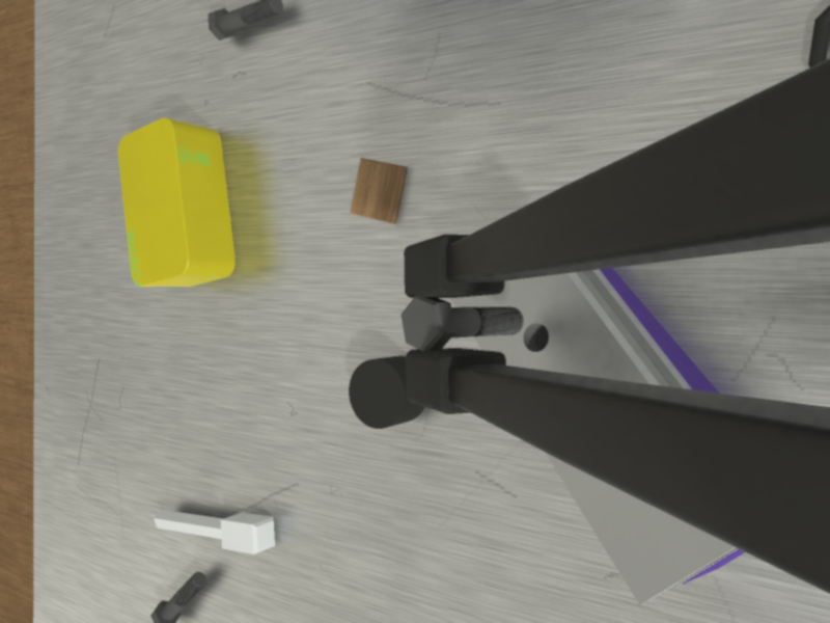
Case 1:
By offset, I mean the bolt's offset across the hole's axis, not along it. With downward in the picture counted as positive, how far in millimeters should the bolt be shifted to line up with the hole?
+2.7 mm

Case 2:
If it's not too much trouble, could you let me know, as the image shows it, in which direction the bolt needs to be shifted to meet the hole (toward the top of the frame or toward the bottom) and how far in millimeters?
Toward the bottom of the frame, 2.7 mm

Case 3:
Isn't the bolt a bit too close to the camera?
No

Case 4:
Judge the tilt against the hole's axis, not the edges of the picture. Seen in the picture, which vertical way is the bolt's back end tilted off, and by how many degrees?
Down, 7°

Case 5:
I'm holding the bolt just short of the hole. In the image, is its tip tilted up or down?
Up

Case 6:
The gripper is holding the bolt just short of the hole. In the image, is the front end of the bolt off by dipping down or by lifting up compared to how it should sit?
up
